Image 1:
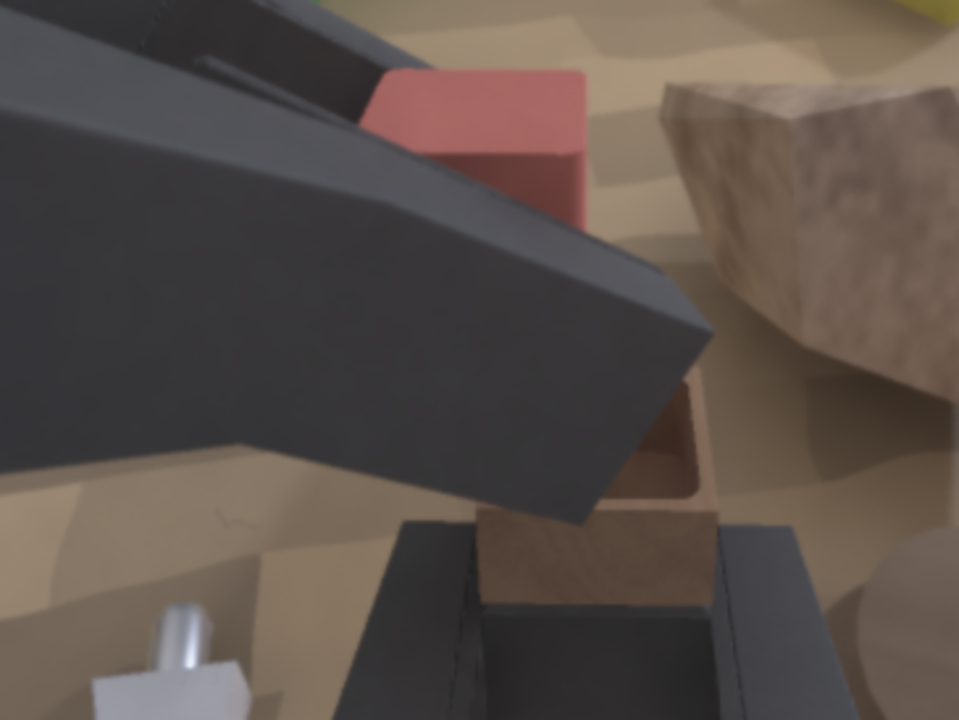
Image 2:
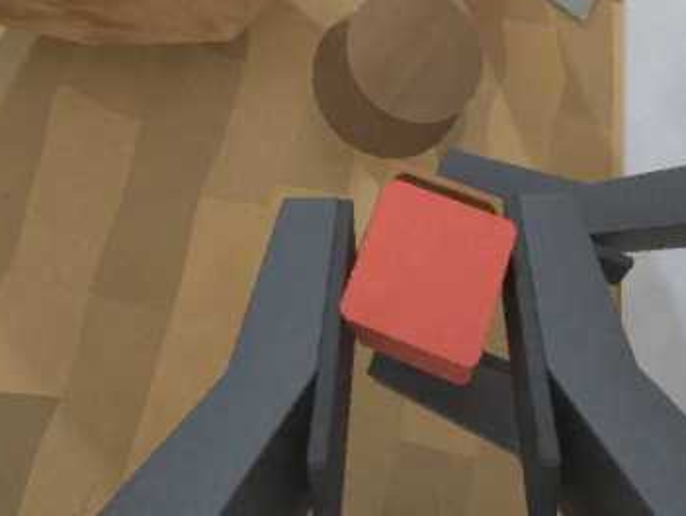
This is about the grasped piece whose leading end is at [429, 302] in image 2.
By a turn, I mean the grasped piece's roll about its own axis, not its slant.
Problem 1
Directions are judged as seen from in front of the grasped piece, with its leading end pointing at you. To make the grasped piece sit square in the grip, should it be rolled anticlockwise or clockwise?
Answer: clockwise
